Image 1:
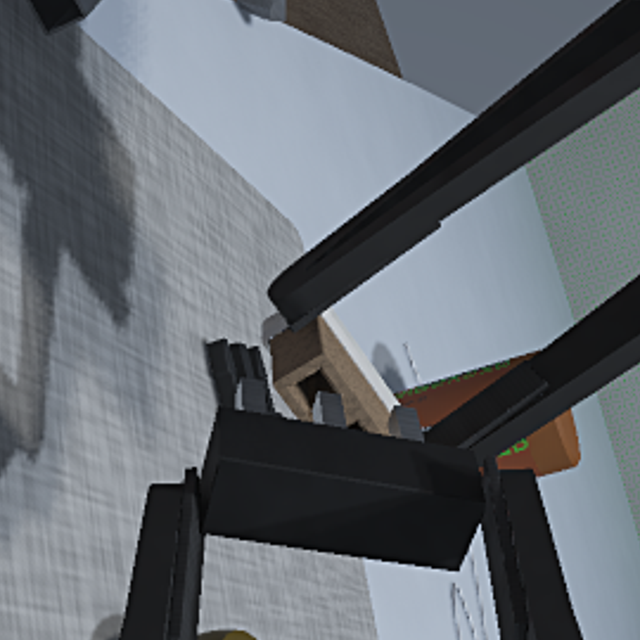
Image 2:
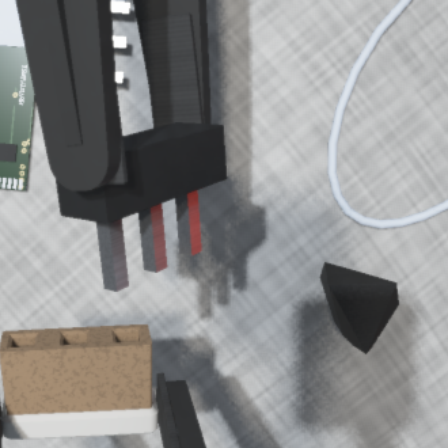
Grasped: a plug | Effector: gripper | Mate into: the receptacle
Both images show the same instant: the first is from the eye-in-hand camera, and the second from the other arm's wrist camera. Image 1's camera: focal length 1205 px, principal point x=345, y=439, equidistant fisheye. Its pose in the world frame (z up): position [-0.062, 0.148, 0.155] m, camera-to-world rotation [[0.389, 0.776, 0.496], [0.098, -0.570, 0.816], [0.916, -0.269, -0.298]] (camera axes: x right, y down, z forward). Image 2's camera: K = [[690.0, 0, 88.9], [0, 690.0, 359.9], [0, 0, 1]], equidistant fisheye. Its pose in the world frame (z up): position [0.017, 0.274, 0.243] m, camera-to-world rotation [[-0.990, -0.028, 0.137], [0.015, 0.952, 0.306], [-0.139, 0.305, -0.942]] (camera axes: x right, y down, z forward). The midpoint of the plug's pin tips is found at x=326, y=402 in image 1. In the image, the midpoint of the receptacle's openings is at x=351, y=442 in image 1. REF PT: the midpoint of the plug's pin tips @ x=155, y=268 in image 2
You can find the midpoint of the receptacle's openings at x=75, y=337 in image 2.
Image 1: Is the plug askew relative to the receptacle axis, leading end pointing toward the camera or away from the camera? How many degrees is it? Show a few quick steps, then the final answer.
Leading end at x=326, y=402
20 mm back along its center line: x=339, y=481
If it were straight, that would be at x=337, y=472
The difference has a component of 10.1 px away from the camera
At about 6.11 px/mm, that's 10.1 / 6.11 = 1.7 mm
Its rear end leans asin(1.7 / 20) = 5° that way, so its leading end points toward the camera
Answer: 5° toward
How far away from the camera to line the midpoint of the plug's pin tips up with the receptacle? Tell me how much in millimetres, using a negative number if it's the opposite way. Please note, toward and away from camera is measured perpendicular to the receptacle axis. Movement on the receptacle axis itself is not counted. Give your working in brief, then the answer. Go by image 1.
Image 1: leading end at x=326, y=402, receptacle at x=351, y=442
Image 2: leading end at x=155, y=268, receptacle at x=75, y=337
Let g be the gap along the axis, d the offset away from image 1's camera, and s the offset to the right in image 1
s ≈ -2.9 mm
In image 1 it looks -6.6 mm out along the axis: 0.51 g + 0.86 d + 0.01 s = -6.6
In image 2 it looks 13.6 mm out along the axis: 0.89 g + 0.19 d - 0.42 s = 13.6
Solving: g = 17.8 mm, d = -18.2 mm
Answer: 18.2
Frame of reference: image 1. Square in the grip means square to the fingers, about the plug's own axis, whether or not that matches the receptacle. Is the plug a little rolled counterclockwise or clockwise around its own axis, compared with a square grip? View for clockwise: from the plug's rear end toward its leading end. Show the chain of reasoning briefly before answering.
Across its leading end, its midline runs from x=238, y=386 to x=412, y=418
Square in the fingers, that would run from x=236, y=410 to x=416, y=395
So it's rolled about 17° clockwise
Answer: Clockwise
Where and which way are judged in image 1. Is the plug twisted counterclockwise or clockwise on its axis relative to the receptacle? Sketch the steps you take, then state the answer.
Across its leading end, its midline runs from x=238, y=386 to x=412, y=418
Matched to the receptacle, that would run from x=277, y=338 to x=372, y=462
So it's rolled about 43° counterclockwise
Answer: Counterclockwise
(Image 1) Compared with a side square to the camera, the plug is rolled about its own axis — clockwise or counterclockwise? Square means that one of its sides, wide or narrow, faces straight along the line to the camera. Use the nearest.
Clockwise
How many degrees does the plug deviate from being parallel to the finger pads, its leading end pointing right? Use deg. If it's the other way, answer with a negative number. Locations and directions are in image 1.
-4
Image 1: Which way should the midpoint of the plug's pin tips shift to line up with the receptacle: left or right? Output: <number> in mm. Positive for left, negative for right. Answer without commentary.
-2.9
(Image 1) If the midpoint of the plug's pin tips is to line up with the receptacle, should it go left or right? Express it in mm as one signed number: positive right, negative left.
2.9
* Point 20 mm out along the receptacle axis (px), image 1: x=363, y=506
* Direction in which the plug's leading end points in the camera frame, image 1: [-0.10, -0.57, 0.81]
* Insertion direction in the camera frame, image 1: [-0.09, -0.50, 0.86]
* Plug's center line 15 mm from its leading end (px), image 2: x=149, y=200
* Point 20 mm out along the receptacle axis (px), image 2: x=70, y=255
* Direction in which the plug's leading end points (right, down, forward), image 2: [0.12, 0.88, 0.46]
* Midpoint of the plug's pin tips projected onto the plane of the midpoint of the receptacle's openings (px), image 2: x=155, y=343
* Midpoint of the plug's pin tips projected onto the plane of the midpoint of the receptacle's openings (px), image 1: x=318, y=350
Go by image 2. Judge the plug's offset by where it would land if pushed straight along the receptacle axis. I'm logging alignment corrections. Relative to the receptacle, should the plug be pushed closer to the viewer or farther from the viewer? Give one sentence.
It should be pushed farther from the viewer.
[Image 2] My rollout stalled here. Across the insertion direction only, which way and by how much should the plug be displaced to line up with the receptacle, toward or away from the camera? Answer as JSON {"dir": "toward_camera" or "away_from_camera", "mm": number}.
{"dir": "away_from_camera", "mm": 3.9}
